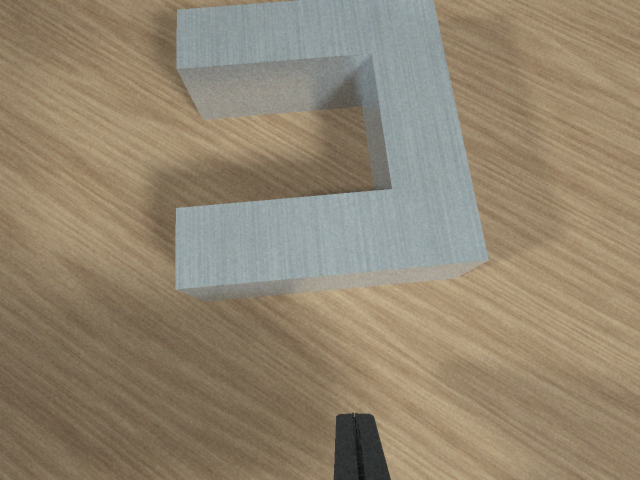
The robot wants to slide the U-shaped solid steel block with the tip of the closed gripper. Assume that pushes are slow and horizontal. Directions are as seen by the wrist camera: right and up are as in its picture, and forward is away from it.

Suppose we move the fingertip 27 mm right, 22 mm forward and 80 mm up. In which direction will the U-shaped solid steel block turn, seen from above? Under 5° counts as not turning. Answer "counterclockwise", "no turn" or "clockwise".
counterclockwise
